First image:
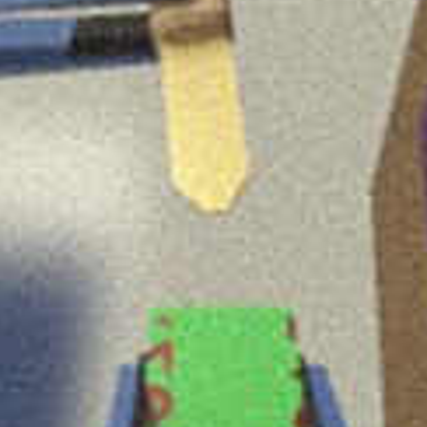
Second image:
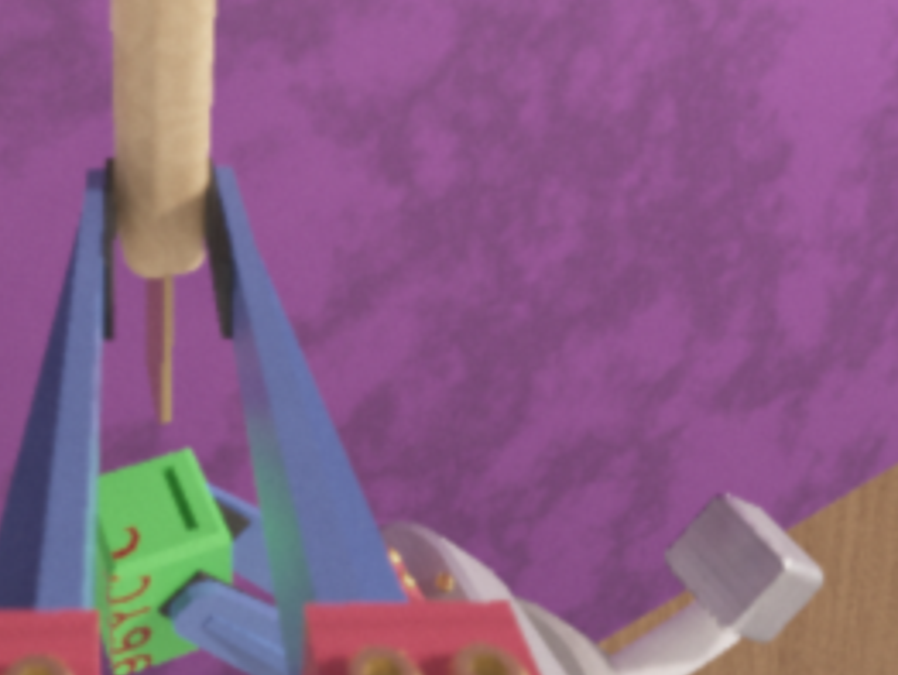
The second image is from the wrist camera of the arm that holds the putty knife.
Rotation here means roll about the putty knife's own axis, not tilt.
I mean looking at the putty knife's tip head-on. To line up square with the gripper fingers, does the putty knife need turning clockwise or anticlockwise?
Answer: Anticlockwise
